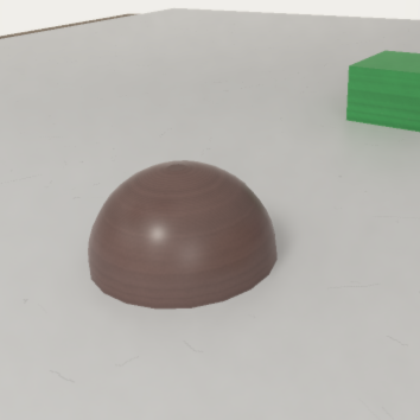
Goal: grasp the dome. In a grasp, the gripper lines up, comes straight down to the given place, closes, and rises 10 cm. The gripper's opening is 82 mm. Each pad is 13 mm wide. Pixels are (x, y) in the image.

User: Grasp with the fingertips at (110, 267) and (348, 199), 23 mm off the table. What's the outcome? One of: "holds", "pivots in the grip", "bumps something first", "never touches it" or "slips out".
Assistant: never touches it
